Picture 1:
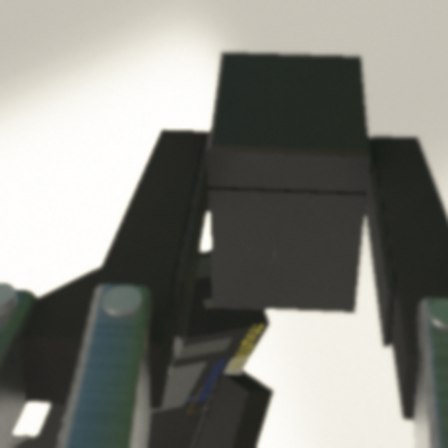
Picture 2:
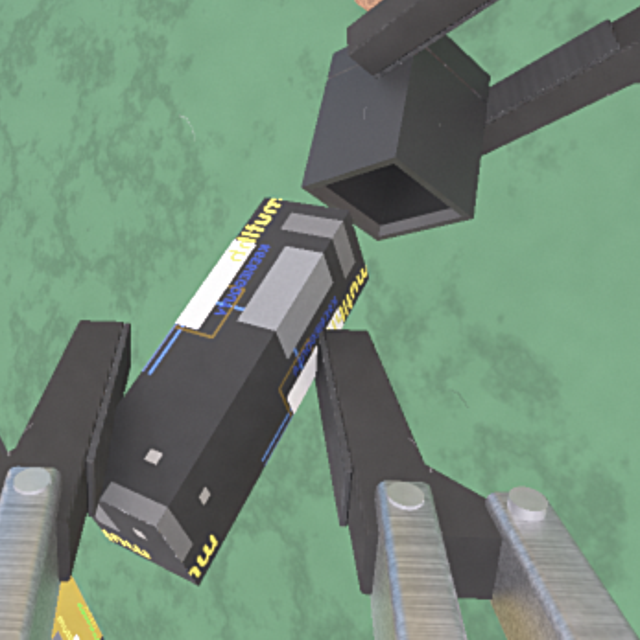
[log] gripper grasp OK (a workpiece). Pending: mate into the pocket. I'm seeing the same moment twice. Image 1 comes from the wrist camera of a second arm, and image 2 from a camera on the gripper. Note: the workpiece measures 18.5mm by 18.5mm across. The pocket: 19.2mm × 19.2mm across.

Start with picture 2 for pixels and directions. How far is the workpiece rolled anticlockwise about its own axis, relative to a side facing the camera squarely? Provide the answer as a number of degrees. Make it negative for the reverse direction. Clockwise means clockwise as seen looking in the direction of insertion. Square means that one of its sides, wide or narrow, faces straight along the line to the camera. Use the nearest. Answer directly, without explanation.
35
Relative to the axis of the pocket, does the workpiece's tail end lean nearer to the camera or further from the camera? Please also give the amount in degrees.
11° nearer
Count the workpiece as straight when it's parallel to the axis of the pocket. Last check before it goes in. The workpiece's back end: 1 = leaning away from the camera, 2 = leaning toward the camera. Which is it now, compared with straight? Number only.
2
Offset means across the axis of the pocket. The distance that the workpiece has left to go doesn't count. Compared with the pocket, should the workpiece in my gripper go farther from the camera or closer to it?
It should go farther from the camera.
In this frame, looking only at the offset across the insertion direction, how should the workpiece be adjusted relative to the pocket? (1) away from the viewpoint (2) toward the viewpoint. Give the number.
1
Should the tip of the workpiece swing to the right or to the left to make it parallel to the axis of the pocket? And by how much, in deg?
15° left
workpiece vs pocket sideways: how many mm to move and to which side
12.2 mm, right
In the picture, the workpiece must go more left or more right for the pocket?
More right
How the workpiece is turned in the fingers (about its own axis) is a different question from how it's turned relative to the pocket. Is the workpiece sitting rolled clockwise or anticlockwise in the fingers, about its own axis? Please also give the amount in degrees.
22° anticlockwise
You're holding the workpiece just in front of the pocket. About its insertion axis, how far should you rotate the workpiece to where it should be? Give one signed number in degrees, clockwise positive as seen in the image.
-24°
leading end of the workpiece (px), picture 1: (216, 288)
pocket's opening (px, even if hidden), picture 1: (285, 252)
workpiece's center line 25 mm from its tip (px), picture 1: (183, 352)
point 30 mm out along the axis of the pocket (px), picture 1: (283, 348)
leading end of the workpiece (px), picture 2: (317, 237)
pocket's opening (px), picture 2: (385, 202)
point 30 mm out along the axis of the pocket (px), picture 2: (362, 334)
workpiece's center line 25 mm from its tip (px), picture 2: (257, 333)
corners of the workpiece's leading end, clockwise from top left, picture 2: (264, 197), (349, 210), (369, 277), (289, 261)
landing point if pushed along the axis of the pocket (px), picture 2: (331, 173)
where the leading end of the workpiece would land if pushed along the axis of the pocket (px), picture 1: (214, 238)
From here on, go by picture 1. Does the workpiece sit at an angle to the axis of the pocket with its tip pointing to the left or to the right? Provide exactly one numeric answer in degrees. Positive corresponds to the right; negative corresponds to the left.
18
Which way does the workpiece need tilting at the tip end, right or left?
Left
